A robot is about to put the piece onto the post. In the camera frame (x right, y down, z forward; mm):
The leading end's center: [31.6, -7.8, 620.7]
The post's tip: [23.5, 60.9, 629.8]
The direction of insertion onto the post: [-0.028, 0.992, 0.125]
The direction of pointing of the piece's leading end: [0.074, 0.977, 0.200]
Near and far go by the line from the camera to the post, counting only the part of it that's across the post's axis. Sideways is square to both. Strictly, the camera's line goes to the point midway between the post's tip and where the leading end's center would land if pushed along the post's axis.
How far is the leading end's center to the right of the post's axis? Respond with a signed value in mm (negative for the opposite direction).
6.1
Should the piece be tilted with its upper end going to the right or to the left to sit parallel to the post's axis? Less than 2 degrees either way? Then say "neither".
right
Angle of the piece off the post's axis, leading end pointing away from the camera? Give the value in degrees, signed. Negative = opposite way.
5
